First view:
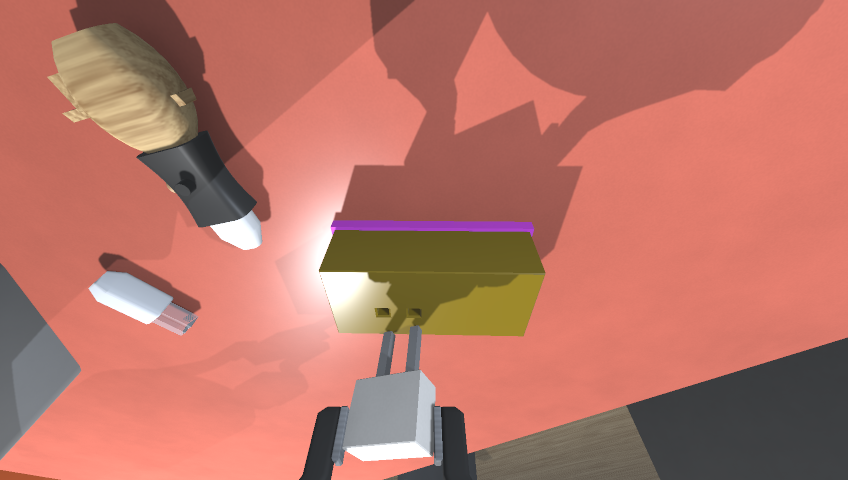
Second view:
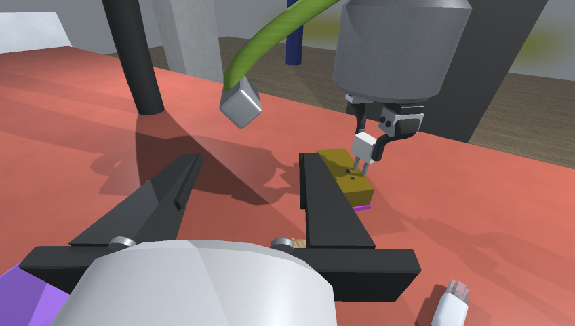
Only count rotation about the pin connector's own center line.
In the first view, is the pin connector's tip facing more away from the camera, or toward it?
away
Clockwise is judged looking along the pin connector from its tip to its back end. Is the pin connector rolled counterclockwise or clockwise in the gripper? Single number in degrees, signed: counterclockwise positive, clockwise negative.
-24.1
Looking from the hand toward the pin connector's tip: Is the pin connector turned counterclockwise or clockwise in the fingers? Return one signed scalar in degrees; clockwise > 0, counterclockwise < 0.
-24.1
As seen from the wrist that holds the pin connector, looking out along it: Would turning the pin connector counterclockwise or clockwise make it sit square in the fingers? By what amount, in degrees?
24.1 deg clockwise
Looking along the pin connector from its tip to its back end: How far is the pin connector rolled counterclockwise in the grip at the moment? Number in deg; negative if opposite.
-24.1
